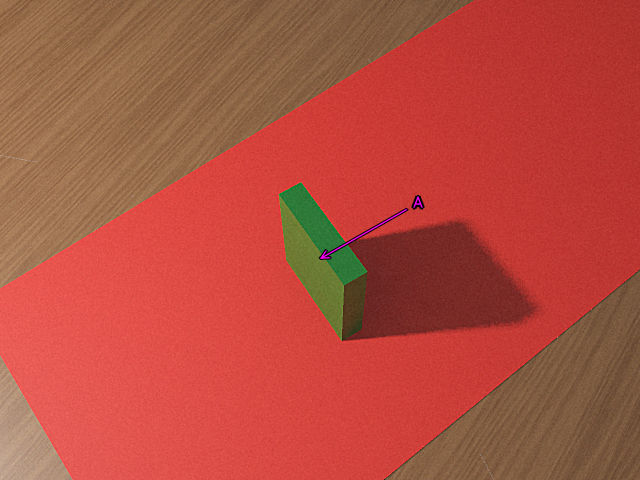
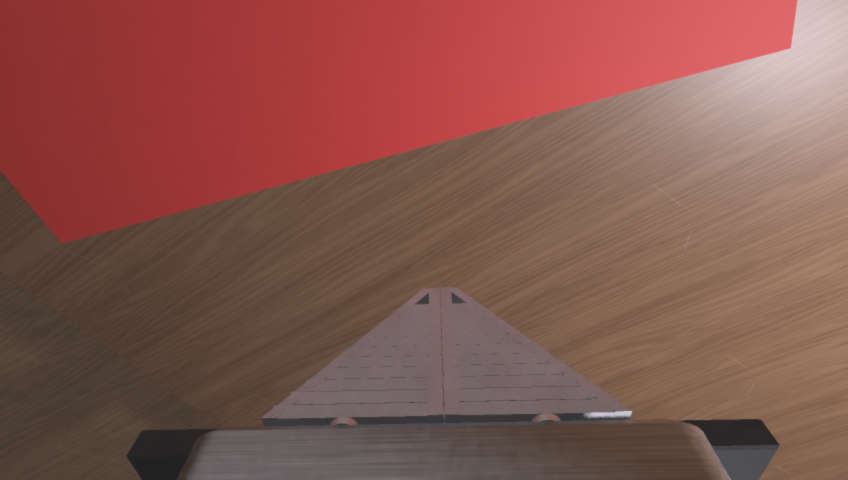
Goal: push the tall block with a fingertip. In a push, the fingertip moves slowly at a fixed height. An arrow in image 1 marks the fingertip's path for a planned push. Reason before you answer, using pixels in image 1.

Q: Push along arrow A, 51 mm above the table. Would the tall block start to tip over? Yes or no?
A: Center of mass: (322, 265)
Path: (406, 209) to (321, 258)
The push is 51 mm up, and the edge of the base is 7 mm past the center of mass.
Tipping takes table friction over about 0.1, and most tables have more.
Answer: Yes
